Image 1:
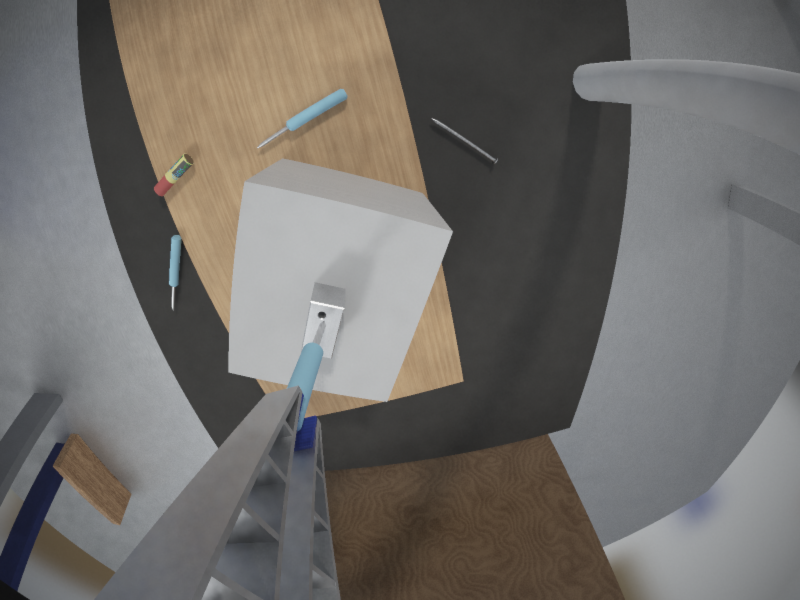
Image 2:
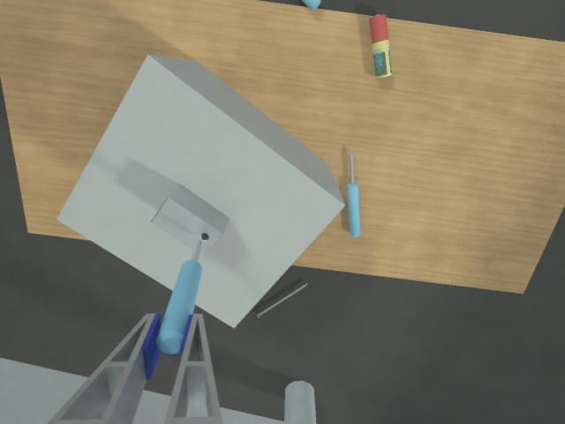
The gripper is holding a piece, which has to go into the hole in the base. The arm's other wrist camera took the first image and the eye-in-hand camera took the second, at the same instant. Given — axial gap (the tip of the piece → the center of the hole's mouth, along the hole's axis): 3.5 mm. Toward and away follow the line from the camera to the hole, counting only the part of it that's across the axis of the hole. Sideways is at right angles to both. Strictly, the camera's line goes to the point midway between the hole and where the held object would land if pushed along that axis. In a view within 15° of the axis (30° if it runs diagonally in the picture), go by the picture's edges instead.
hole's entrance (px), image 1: (321, 315)
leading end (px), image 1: (324, 321)
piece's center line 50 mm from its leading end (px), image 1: (308, 364)
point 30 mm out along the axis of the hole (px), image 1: (317, 343)
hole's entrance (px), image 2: (204, 237)
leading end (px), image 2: (199, 240)
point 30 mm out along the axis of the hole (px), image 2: (191, 260)
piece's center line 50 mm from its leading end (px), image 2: (188, 281)
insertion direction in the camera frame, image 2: [0.03, -0.37, 0.93]
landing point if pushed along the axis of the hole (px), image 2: (201, 238)
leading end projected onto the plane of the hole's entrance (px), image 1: (324, 318)
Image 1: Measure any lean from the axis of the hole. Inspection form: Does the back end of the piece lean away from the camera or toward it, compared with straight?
The back end leans 6° toward the camera.
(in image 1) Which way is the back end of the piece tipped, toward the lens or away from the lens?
Toward the lens
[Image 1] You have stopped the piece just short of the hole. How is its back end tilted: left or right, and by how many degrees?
Left, 6°
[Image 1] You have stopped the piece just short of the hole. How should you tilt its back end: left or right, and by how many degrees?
Right, 6°
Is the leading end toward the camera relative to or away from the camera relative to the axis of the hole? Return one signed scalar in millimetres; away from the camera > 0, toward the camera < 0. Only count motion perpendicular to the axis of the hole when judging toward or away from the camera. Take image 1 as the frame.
2
